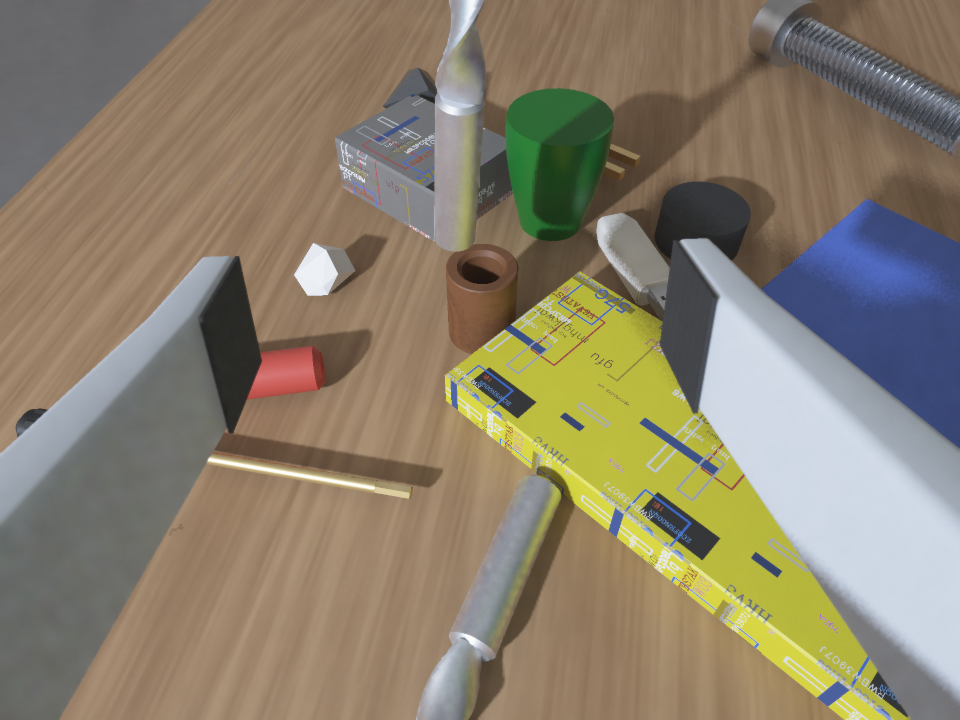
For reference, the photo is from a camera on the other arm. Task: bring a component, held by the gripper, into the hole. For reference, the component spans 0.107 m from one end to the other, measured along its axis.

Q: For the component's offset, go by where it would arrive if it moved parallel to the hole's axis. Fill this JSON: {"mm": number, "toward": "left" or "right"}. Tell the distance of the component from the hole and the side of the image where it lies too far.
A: {"mm": 8.2, "toward": "left"}
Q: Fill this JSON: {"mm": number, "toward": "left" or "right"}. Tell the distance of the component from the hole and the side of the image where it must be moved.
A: {"mm": 8.2, "toward": "right"}
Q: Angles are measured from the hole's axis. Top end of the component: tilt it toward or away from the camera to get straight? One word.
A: away
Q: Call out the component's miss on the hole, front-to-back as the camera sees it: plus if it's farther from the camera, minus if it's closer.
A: -0.7 mm
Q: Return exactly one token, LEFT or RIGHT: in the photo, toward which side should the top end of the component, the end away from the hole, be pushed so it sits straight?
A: LEFT
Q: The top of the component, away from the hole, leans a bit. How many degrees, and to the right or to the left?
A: 3° to the right
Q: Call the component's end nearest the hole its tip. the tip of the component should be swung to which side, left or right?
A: right
